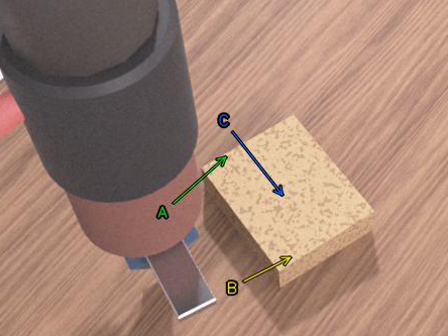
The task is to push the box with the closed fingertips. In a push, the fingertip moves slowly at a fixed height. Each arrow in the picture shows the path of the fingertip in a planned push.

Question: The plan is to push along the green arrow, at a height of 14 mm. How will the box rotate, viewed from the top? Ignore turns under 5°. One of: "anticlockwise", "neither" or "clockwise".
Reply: clockwise
